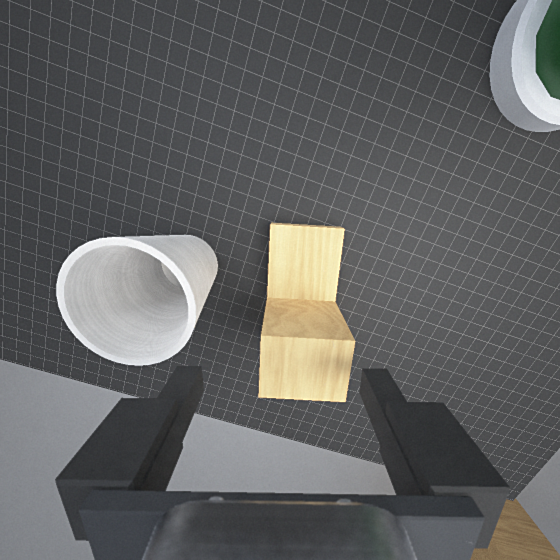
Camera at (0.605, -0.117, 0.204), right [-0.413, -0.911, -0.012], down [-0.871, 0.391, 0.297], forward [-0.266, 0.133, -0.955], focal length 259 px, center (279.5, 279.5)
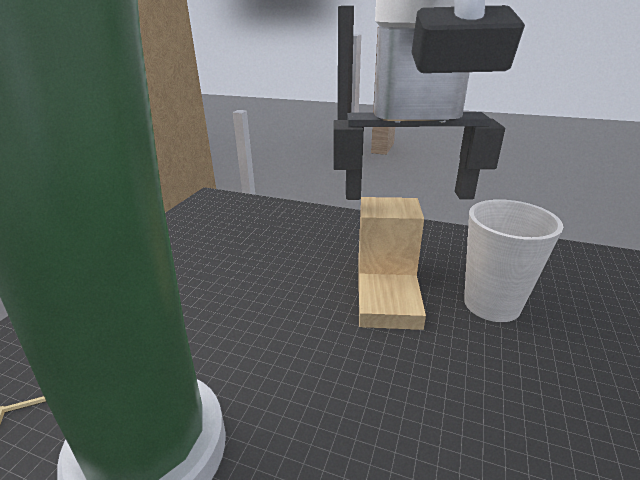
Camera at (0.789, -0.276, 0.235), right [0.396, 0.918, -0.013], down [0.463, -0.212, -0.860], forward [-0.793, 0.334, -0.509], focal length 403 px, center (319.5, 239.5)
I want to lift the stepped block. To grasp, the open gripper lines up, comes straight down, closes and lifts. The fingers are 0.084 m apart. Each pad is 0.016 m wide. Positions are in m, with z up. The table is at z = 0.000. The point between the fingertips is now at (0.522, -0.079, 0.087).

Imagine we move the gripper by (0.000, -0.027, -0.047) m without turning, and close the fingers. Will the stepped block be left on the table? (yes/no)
no

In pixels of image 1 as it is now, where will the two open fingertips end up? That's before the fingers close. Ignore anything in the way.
(257, 319) and (378, 320)

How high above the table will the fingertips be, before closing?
0.040 m

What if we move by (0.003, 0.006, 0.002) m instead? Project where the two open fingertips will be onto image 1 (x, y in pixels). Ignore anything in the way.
(189, 379) and (348, 381)

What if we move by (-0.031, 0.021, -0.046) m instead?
(216, 377) and (328, 379)

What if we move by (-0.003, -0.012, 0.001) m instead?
(225, 375) and (383, 377)

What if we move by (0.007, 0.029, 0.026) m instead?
(123, 423) and (310, 426)

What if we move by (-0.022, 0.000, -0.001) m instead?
(223, 405) and (372, 408)

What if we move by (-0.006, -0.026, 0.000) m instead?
(252, 369) and (411, 371)

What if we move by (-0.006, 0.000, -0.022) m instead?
(218, 361) and (353, 362)

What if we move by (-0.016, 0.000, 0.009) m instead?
(213, 411) and (375, 413)
